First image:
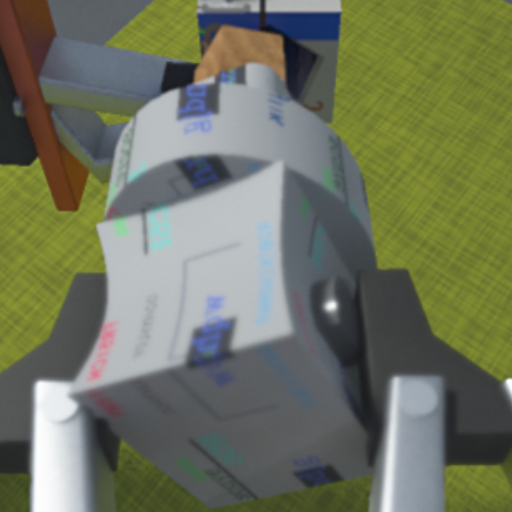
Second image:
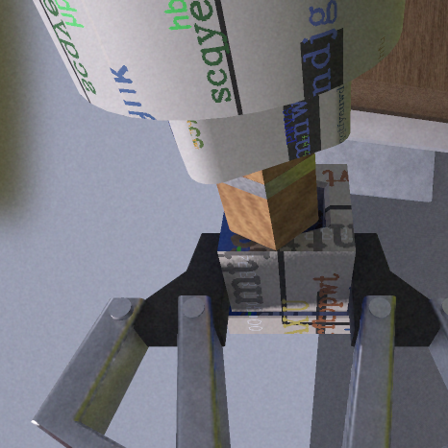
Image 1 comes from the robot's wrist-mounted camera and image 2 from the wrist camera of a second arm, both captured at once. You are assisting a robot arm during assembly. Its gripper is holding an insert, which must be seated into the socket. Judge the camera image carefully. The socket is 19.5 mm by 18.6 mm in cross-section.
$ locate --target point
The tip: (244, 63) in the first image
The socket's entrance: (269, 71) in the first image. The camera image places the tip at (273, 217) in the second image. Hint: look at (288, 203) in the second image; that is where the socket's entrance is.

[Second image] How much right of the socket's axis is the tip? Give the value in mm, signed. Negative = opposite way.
-3.3
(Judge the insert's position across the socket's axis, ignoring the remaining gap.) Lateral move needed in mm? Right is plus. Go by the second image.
3.3 mm
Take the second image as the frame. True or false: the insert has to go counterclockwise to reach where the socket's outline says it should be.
False.
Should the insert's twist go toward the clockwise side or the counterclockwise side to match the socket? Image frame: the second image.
clockwise
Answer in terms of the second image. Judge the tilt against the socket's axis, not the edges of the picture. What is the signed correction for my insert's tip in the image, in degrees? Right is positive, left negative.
-4°
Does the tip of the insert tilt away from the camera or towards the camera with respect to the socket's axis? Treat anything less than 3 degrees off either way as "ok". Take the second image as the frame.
ok
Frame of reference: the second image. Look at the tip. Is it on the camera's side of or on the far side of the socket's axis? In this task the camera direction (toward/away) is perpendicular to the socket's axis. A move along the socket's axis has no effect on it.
Camera's side
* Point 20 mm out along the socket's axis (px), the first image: (270, 141)
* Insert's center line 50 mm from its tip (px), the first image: (244, 253)
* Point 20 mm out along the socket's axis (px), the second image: (285, 129)
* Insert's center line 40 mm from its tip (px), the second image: (242, 30)
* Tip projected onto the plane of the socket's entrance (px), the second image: (274, 220)
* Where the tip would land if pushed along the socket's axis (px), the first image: (244, 60)
